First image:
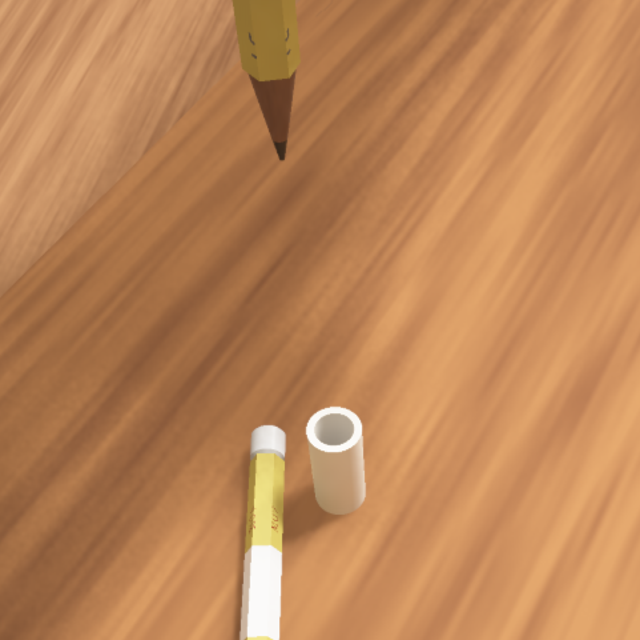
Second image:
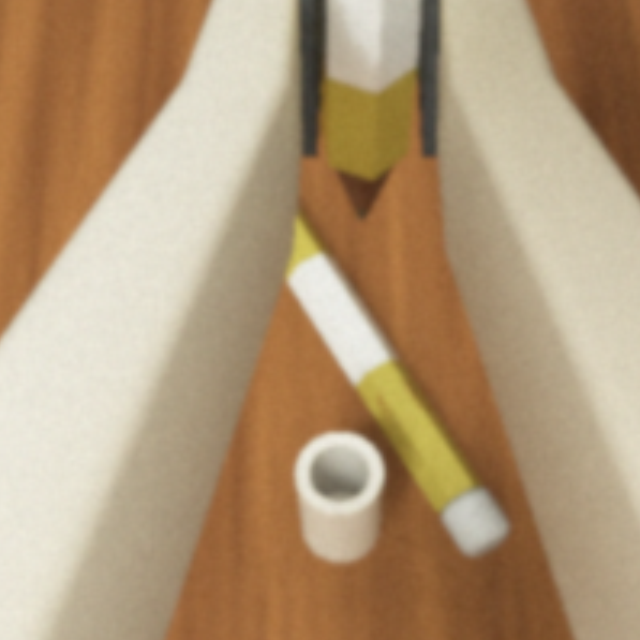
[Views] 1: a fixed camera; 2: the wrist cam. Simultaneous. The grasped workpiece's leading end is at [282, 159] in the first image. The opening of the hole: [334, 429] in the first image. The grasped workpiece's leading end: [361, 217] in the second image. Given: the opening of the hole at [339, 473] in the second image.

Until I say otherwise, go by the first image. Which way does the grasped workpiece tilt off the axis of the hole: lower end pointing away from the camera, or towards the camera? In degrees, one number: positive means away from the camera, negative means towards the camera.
-2
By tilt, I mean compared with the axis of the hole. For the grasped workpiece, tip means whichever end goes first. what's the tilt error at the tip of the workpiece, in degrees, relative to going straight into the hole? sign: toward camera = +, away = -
+2°
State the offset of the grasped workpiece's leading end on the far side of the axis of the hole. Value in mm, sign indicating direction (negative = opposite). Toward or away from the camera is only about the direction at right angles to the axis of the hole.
0
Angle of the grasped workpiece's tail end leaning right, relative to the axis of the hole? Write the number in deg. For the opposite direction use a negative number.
0
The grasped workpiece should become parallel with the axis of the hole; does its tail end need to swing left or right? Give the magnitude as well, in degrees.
0°
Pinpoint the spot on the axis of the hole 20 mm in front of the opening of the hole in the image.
[328, 371]
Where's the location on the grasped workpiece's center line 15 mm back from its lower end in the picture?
[272, 70]
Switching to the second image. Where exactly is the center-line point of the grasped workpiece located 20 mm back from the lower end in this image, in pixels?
[365, 116]
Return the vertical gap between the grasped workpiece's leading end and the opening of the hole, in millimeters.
73
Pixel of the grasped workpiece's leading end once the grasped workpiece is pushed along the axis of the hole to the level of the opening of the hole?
[361, 456]
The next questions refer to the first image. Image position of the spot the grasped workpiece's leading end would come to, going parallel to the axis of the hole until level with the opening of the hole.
[316, 432]
